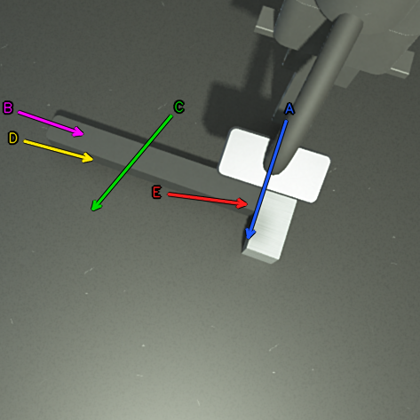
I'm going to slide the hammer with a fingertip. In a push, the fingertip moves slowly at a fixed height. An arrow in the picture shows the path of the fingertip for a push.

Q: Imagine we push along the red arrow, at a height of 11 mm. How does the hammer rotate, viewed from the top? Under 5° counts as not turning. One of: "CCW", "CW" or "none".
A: CW
